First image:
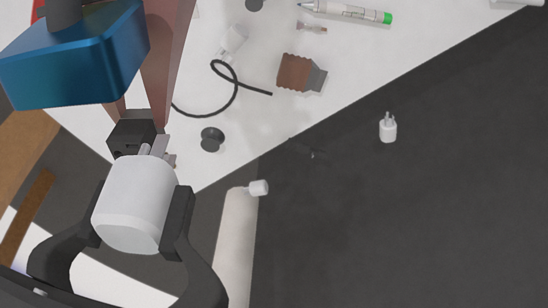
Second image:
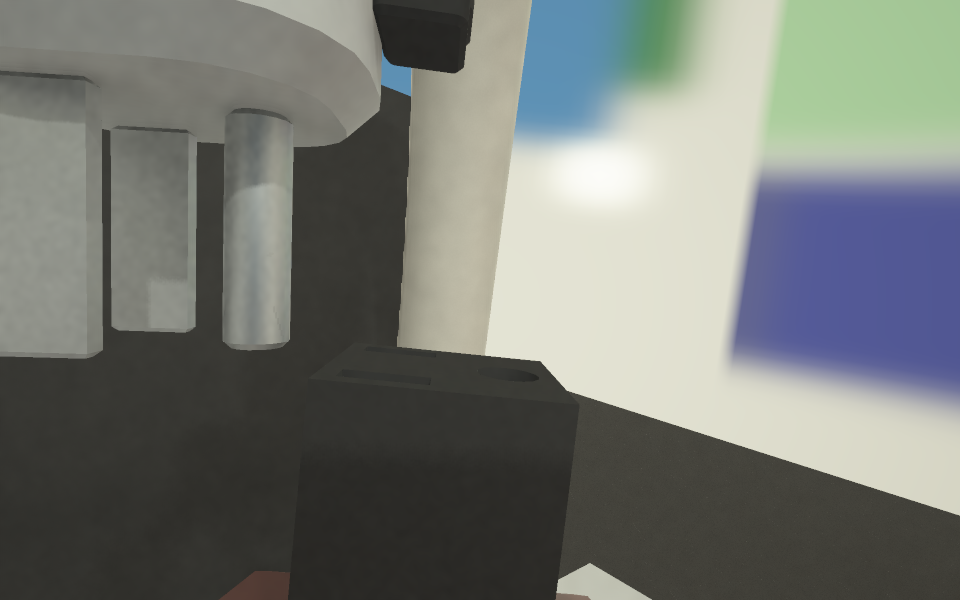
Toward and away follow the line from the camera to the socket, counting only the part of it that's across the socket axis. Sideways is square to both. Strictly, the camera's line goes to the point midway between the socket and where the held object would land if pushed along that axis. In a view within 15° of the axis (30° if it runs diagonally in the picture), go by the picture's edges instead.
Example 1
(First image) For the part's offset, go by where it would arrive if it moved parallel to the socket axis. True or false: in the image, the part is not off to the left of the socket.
True

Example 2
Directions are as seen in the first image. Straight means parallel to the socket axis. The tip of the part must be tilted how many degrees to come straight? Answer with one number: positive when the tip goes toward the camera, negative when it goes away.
+2°

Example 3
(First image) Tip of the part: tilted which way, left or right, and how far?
3° to the left

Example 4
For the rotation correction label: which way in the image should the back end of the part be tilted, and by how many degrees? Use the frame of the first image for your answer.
Left, 3°

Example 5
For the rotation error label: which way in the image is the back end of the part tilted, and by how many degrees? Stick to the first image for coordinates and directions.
Right, 3°

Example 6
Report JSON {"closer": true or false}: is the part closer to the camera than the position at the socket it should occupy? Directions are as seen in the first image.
{"closer": true}

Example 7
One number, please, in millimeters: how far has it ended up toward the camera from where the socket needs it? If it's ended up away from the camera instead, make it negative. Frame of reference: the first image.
+20 mm

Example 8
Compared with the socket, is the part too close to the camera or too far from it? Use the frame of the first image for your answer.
Too close
